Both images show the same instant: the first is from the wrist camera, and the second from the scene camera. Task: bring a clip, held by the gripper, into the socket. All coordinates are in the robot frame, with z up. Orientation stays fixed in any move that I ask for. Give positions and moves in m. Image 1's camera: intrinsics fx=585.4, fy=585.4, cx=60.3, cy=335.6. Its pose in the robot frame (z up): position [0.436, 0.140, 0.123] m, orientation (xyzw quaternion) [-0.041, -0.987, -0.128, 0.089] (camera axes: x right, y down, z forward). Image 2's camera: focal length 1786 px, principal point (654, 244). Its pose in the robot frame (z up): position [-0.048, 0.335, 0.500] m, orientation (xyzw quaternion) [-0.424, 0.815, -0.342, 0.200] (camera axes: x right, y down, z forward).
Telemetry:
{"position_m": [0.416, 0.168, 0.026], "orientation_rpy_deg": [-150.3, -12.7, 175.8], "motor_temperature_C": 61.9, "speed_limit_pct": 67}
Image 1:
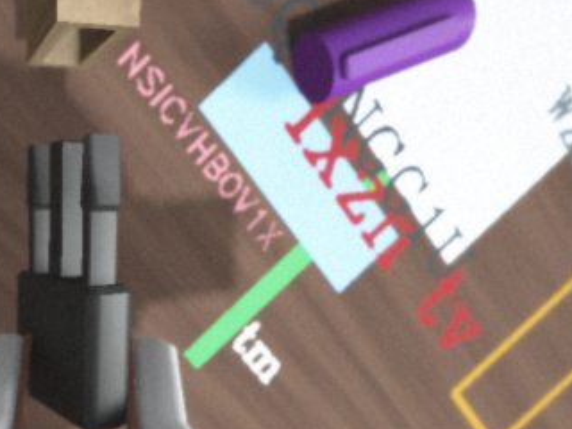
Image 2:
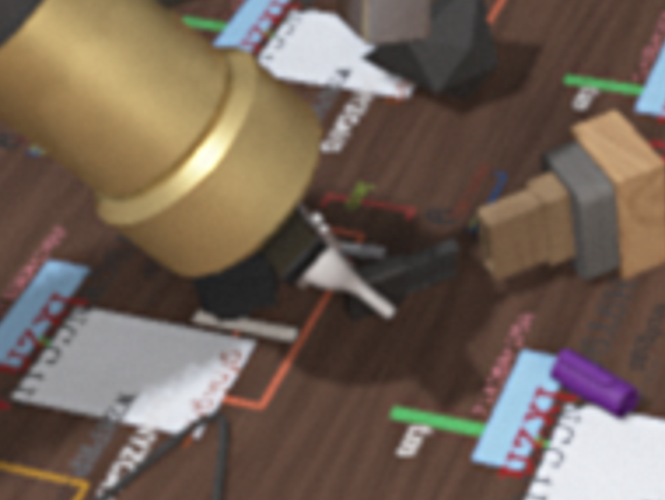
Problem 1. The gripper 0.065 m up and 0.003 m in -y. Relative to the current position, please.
[0.000, -0.003, 0.065]
